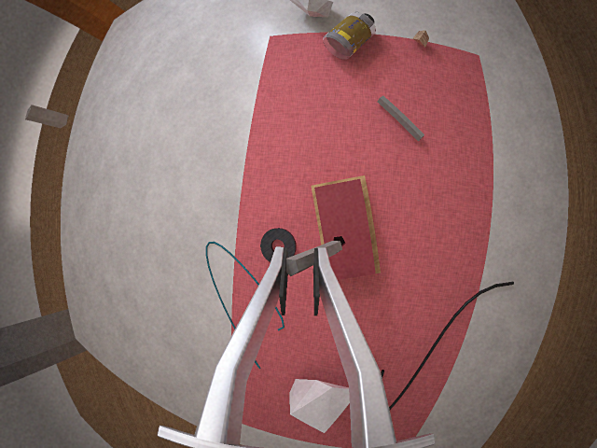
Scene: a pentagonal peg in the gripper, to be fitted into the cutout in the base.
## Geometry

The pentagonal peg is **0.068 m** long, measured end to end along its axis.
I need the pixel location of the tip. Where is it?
[336, 246]
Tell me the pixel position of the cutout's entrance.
[338, 242]
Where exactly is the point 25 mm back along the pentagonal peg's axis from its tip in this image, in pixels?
[322, 252]
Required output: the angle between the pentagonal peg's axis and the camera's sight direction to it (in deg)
26
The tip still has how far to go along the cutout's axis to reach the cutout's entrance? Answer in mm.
Unclear from nearly end-on: roughly 26 to 51 mm. A side view would settle it.
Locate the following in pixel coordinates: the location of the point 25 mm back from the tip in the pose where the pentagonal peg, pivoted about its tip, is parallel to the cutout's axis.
[334, 250]
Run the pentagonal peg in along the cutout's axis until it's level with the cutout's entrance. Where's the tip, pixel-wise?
[338, 242]
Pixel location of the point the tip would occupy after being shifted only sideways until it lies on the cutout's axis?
[336, 246]
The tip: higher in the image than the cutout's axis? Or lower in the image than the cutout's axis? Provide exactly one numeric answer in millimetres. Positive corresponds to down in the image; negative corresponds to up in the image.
0.2
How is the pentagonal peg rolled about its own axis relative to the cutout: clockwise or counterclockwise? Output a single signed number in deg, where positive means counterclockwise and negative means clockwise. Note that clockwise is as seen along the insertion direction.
-10
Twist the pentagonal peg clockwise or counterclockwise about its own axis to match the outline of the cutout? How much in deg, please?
10° counterclockwise
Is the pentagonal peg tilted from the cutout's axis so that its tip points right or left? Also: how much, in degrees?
20° right
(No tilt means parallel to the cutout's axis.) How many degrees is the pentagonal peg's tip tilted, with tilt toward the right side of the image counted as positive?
20°
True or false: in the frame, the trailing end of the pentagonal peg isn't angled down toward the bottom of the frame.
False
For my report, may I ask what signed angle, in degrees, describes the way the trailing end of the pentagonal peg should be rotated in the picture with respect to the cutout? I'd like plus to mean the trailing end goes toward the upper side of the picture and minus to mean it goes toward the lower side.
+4°
